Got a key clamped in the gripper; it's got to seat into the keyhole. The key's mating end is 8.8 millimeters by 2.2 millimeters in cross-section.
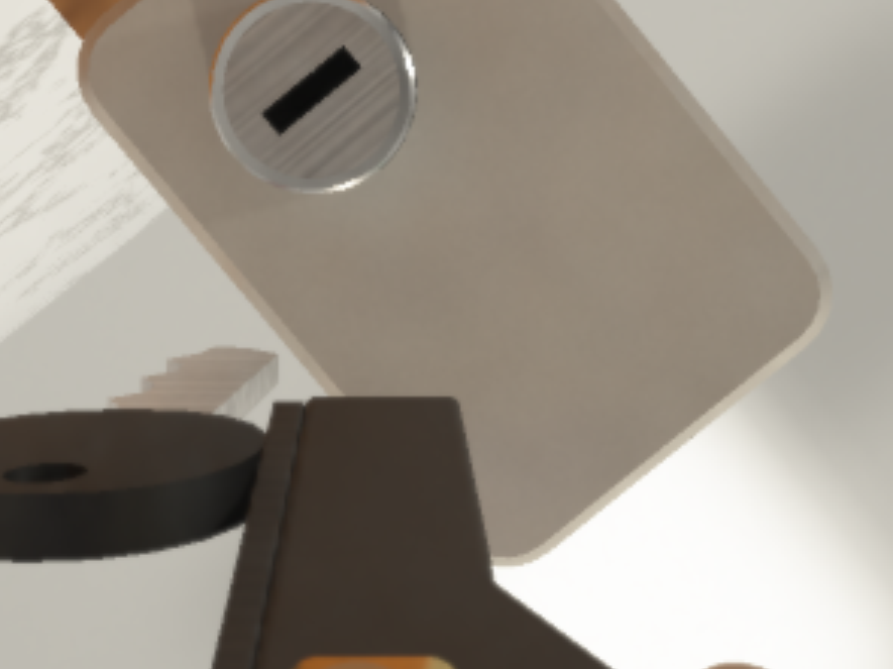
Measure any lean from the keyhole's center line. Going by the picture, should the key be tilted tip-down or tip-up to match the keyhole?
tip-up
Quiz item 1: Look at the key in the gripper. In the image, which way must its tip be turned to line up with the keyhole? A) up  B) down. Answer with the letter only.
A
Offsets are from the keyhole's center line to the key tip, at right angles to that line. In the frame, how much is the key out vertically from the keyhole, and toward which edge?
21.1 mm, toward the bottom edge
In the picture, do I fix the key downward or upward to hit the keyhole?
Fix it upward in the picture.
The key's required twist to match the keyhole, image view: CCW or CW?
CCW
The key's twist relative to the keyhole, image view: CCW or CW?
CW
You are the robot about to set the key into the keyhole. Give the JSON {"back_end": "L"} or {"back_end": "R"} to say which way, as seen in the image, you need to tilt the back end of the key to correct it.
{"back_end": "R"}
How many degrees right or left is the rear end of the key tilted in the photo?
2° left.
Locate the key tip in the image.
(229, 361)
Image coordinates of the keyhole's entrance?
(311, 90)
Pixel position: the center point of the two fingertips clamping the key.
(112, 468)
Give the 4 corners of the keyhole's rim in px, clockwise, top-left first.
(260, 113), (343, 44), (362, 67), (279, 136)
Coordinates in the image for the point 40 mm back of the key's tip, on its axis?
(54, 498)
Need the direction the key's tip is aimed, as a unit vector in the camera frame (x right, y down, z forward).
[0.04, -0.03, 1.00]
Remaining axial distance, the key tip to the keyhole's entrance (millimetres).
Hard to tell from nearly end-on: roughly 6 to 19 mm. A side view would help.
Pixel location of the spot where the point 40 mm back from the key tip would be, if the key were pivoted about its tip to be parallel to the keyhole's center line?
(83, 528)
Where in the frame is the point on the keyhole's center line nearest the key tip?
(297, 92)
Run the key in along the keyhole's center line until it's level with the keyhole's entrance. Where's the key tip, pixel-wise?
(248, 340)
